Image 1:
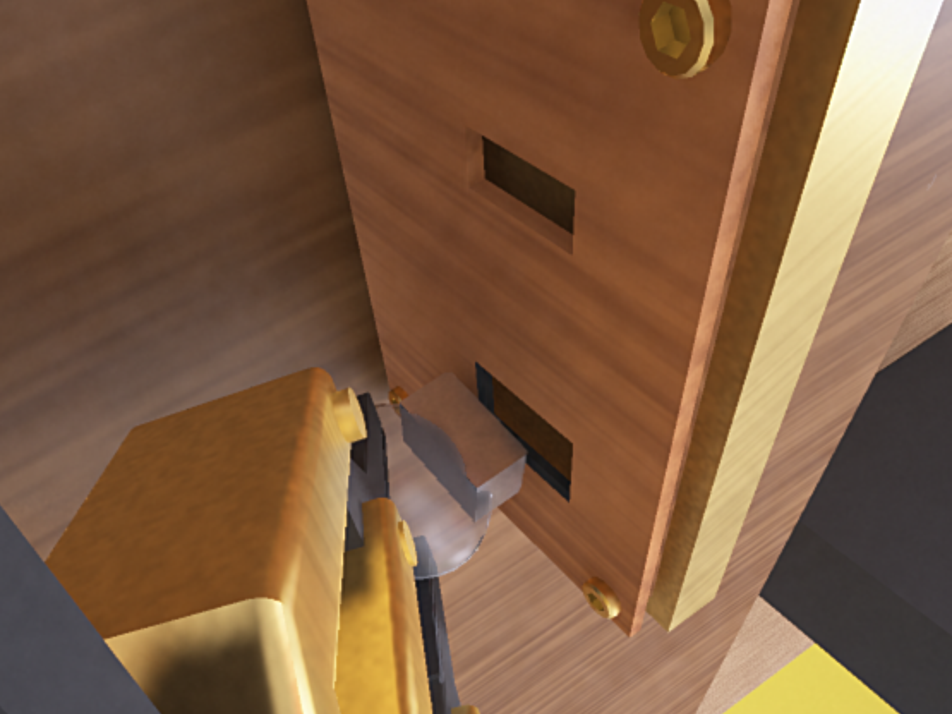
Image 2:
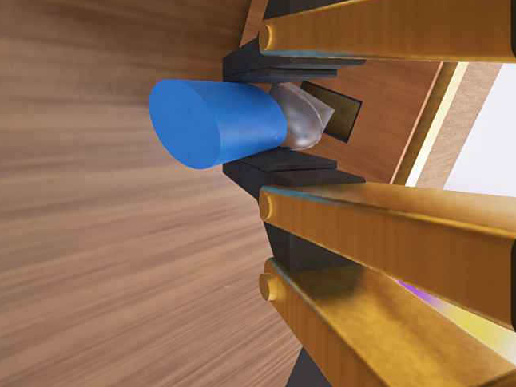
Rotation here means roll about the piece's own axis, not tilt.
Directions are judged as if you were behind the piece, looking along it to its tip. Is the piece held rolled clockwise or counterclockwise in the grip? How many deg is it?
30° clockwise

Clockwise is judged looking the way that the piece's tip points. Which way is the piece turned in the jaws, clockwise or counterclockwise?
Clockwise

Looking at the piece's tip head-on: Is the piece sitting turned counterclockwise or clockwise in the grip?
Counterclockwise

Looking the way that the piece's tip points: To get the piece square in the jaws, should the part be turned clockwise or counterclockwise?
Counterclockwise

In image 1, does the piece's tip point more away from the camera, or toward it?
Away
